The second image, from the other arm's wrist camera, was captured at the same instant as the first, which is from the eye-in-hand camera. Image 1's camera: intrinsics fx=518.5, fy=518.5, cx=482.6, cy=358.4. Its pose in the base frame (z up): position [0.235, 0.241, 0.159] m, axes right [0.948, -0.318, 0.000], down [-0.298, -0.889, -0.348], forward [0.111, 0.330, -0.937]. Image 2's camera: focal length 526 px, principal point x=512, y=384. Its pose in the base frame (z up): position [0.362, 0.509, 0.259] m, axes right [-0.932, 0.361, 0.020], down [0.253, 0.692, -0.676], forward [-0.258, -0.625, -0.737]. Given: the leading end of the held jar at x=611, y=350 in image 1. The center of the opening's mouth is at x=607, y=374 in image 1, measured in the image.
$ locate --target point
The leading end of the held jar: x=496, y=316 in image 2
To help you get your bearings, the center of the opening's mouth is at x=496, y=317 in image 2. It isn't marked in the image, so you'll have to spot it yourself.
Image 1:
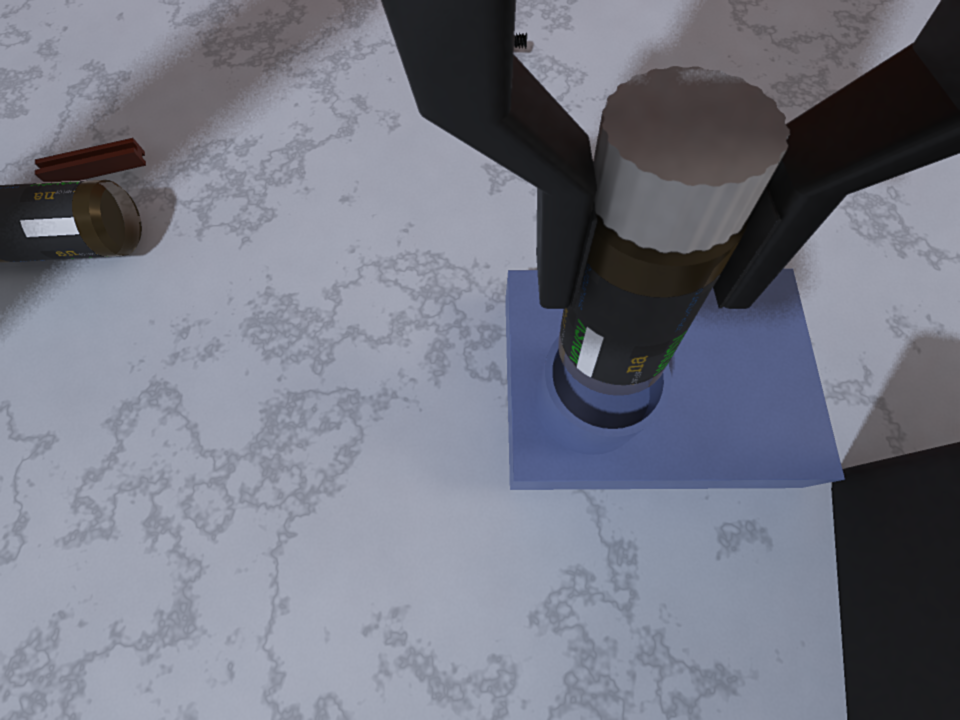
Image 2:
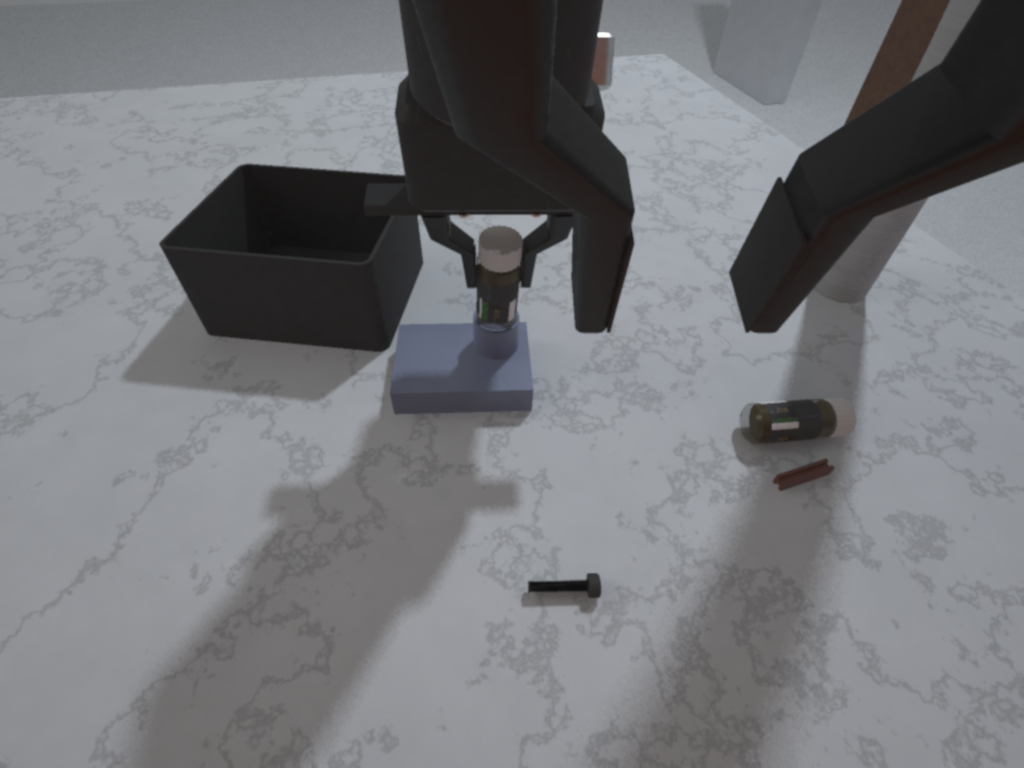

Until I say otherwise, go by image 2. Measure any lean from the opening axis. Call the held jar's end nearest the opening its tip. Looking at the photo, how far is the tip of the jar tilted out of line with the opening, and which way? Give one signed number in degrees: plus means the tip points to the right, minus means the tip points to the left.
-3°
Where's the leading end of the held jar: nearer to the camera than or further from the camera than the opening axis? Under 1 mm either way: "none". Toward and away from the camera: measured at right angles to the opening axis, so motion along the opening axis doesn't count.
Nearer
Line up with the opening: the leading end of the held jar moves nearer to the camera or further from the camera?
Further
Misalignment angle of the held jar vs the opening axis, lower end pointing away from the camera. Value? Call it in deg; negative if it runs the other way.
+8
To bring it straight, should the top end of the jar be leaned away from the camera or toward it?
Lean it 8 degrees away from the camera.
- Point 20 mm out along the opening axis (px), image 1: x=630, y=342
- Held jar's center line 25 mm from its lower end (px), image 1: x=634, y=285
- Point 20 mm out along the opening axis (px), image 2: x=496, y=291
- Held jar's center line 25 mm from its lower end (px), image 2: x=497, y=287
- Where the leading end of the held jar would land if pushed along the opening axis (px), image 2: x=496, y=321
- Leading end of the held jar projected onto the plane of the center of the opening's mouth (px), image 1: x=607, y=356
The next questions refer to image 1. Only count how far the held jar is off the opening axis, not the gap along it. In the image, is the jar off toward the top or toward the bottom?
Top
